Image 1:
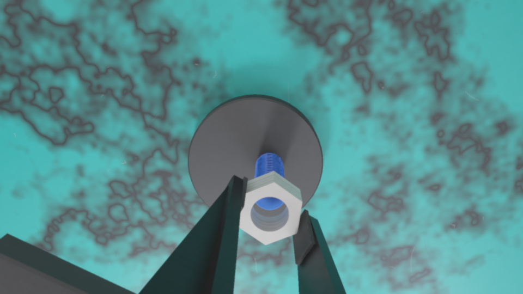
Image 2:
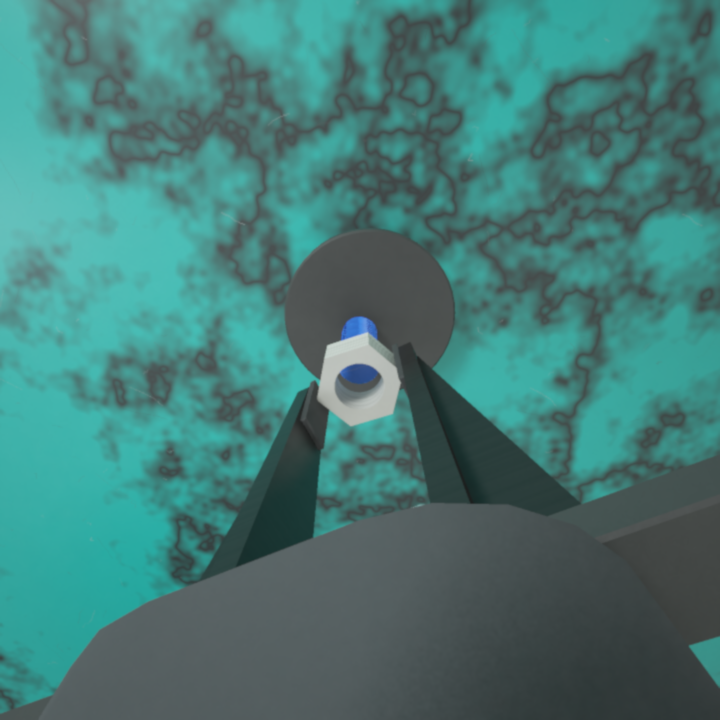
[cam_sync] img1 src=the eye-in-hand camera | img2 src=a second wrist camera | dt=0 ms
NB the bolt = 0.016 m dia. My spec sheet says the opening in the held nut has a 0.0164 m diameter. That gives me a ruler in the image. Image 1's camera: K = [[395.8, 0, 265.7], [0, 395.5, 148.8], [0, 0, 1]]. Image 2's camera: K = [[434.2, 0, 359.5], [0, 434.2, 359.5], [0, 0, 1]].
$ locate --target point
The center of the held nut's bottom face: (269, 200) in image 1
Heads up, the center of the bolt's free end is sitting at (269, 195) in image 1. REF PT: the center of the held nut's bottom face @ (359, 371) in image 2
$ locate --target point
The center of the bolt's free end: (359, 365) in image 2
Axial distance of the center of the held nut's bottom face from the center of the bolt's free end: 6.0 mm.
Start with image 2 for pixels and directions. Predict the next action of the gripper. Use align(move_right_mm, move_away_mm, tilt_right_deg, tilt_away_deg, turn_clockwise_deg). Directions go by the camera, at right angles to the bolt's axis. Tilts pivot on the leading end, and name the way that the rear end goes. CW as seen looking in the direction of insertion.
align(0.0, 0.0, 0, 0, 0)
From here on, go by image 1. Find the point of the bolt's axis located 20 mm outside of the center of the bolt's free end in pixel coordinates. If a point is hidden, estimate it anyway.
(269, 214)
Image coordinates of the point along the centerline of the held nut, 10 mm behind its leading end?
(269, 210)
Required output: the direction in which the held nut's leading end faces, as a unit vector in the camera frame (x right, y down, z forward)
[0.01, -0.30, 0.95]
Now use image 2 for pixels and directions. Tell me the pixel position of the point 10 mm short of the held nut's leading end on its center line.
(359, 382)
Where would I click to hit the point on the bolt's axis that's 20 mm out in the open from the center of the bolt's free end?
(359, 387)
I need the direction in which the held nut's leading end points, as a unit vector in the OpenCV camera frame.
[0.00, -0.35, 0.94]
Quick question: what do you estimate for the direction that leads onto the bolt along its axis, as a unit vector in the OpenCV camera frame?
[0.00, -0.35, 0.94]
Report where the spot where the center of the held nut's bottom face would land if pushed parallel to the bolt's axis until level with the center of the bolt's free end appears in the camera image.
(359, 365)
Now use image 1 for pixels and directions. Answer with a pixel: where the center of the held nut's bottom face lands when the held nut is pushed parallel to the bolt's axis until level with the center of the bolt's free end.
(269, 195)
